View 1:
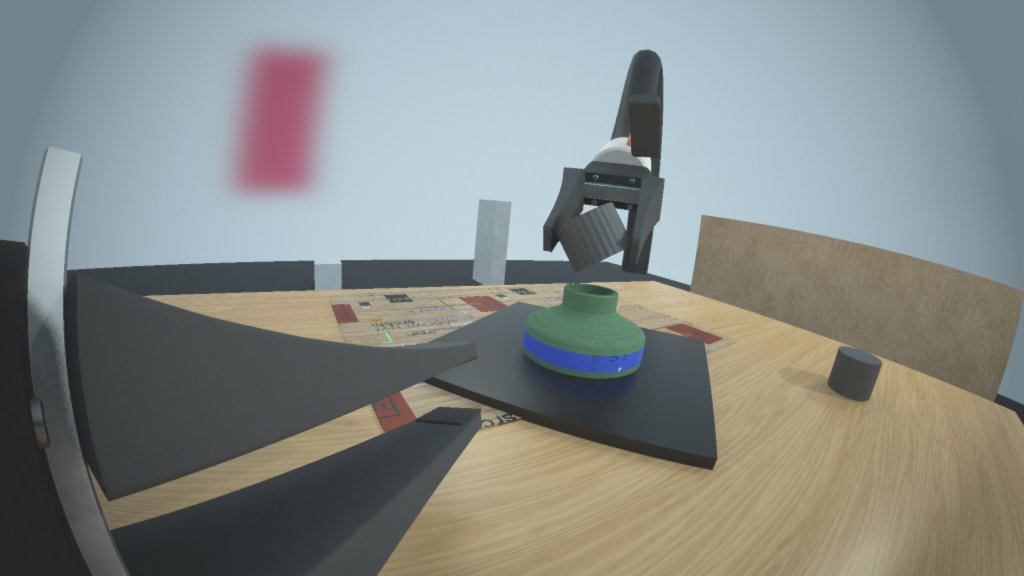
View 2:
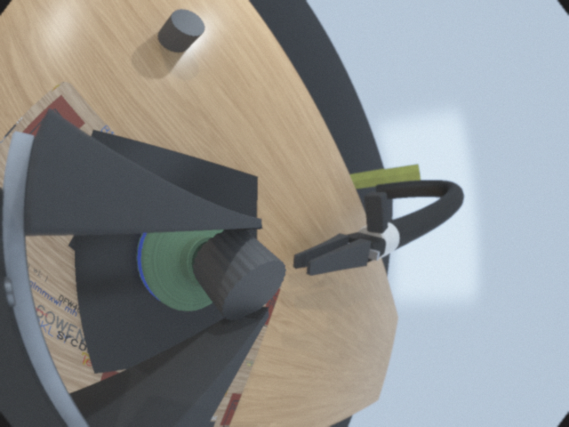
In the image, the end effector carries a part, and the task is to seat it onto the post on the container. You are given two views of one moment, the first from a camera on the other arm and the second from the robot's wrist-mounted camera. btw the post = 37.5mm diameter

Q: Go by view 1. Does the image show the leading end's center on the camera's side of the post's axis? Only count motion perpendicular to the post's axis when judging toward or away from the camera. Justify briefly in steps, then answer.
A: View 1: leading end at (603, 258), post at (591, 289)
View 2: leading end at (224, 258), post at (210, 262)
Let g be the gap along the axis, d the offset away from view 1's camera, and s the offset to the right in view 1
s ≈ 5.4 mm
In view 1 it looks 21.4 mm out along the axis: 0.98 g + 0.2 d = 21.4
In view 2 it looks 8.2 mm out along the axis: 0.55 g - 0.78 d - 0.31 s = 8.2
Solving: g = 21.3 mm, d = 2.4 mm
So: no
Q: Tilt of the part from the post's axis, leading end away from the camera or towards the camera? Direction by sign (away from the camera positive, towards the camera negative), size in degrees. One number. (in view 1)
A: -5
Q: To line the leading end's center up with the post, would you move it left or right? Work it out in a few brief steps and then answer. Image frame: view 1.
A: Leading end at (603, 258), post at (591, 289)
Gap along the axis ≈ 21.4 mm
Pushed straight on, it lands at (599, 289)
Its miss has a component of 7.8 px right
Scale that way ≈ 1.46 px/mm
Offset = 7.8 / 1.46 = 5.3 mm
So: left
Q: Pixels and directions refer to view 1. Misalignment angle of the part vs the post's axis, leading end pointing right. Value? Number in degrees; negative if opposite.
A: +33
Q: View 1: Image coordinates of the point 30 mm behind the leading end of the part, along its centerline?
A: (584, 218)
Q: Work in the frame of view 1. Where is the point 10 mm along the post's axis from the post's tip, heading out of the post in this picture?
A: (593, 274)
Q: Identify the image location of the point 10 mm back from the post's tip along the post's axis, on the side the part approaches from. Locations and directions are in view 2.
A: (219, 264)
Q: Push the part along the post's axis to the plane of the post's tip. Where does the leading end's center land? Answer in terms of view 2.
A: (206, 256)
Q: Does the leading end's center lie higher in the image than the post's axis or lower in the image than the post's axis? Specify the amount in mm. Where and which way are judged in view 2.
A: higher, 4.2 mm
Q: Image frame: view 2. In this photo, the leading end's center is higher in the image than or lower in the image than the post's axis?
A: higher
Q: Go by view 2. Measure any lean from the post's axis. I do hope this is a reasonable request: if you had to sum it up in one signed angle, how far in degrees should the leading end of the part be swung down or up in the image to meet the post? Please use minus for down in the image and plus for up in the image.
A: -33°
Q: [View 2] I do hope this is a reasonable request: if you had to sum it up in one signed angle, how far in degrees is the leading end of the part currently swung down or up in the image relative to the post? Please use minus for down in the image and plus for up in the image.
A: +33°
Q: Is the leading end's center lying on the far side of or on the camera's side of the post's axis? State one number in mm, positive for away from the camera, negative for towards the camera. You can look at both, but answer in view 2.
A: -4.2
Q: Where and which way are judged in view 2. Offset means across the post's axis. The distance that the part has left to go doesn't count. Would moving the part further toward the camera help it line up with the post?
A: No
